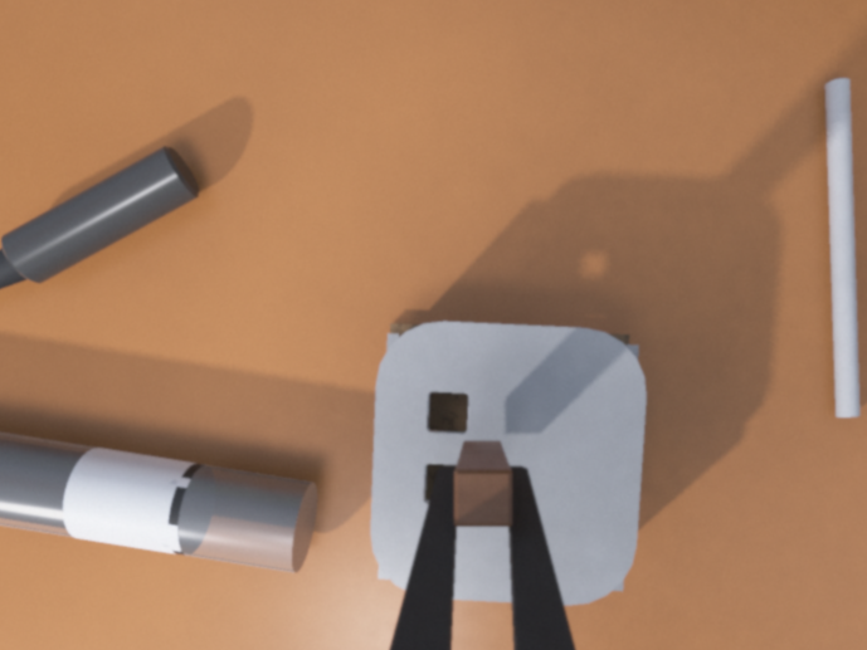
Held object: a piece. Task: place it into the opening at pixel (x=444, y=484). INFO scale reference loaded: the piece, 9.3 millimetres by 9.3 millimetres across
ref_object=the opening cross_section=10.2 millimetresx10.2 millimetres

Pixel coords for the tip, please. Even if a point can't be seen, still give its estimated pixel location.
x=482, y=459
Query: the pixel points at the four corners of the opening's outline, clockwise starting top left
x=425, y=463, x=465, y=465, x=463, y=504, x=424, y=502
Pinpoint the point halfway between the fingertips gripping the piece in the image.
x=482, y=476
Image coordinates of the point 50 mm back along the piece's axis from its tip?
x=482, y=488
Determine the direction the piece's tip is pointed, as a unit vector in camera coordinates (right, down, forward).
[0.01, -0.06, 1.00]
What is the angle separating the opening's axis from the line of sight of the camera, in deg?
9°
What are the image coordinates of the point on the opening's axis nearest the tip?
x=443, y=488
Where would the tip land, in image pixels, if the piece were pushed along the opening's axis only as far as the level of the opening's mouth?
x=482, y=455
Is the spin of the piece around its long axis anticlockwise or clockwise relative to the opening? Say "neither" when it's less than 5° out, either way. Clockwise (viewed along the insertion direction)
neither
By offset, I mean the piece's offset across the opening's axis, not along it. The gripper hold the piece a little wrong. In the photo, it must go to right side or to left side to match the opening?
Left side
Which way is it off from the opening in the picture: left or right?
Right
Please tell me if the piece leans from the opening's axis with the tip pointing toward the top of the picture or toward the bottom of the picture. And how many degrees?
down, 1°
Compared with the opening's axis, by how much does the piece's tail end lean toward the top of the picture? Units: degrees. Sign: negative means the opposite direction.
1
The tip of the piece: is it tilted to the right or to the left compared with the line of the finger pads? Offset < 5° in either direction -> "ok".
ok
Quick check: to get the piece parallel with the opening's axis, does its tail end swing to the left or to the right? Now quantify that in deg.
0°
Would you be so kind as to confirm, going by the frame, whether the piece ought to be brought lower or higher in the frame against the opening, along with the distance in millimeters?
Lower, 7 mm
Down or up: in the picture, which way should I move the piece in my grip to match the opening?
down
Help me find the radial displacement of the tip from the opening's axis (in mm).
12 mm
